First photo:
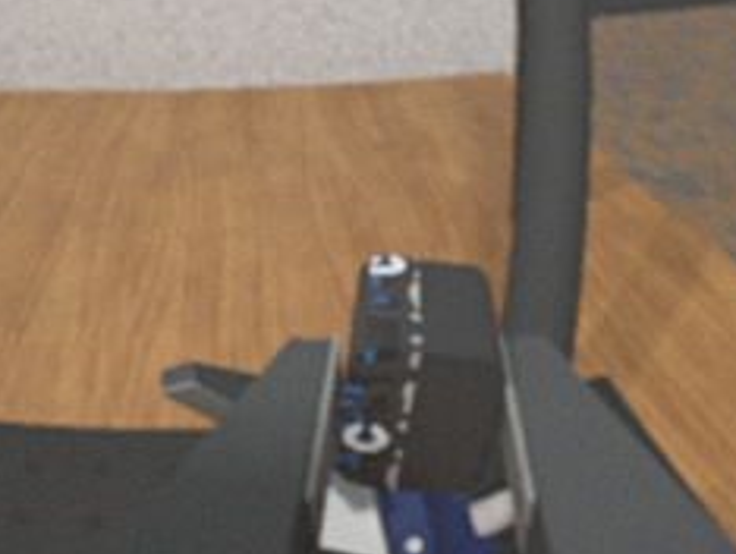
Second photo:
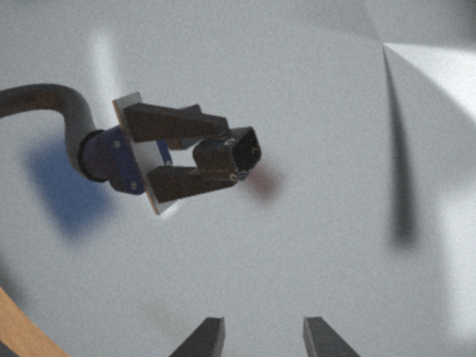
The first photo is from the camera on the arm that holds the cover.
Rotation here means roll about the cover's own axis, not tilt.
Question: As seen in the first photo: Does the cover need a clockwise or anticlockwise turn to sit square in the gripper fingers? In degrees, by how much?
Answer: 7.9° anticlockwise
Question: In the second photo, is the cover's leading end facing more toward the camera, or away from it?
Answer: toward
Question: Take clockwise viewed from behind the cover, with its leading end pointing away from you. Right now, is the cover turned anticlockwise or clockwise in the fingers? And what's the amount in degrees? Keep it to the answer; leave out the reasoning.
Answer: 7.9° clockwise
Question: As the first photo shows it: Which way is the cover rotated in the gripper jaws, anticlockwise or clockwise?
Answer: clockwise
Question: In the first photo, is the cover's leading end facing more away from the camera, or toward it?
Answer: away
